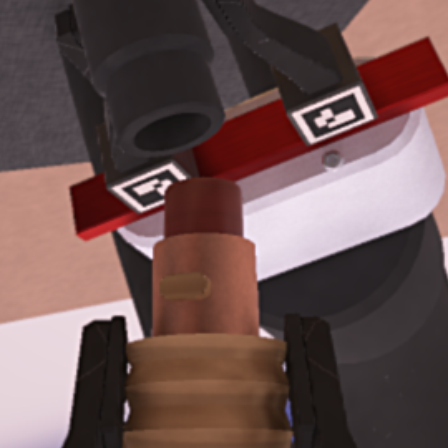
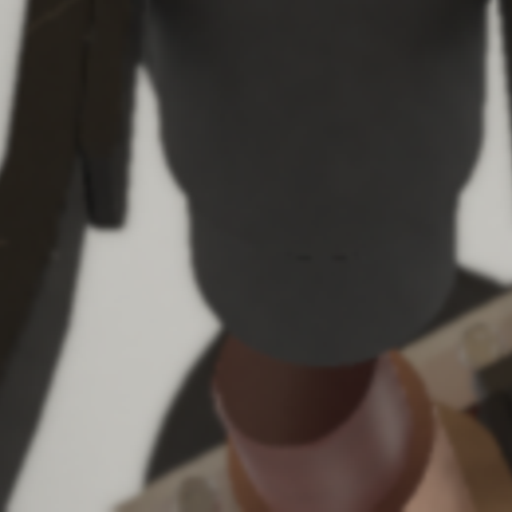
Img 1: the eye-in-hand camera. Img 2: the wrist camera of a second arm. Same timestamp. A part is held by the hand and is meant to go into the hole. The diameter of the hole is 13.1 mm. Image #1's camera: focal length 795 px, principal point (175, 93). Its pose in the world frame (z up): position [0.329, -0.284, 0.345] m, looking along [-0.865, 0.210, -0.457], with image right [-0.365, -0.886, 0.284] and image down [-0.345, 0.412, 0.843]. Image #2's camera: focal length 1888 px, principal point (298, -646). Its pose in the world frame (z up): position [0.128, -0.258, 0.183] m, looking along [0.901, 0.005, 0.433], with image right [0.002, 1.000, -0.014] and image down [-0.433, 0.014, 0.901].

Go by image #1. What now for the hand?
Tilt the part's tail end 15 degrees right, pivoting on its tip. Shift the part 2 mm left. Then guide it straight in.
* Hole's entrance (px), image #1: (172, 132)
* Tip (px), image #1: (203, 189)
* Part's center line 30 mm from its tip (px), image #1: (206, 395)
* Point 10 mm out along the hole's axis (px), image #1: (189, 189)
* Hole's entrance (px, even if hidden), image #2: (323, 247)
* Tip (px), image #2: (296, 363)
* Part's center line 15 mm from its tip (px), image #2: (350, 484)
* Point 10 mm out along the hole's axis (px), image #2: (324, 347)
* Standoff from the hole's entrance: 11 mm
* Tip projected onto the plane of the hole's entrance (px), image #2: (294, 255)
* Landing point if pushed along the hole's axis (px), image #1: (184, 129)
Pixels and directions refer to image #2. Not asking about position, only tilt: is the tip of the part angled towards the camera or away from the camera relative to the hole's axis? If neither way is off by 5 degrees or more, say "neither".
neither
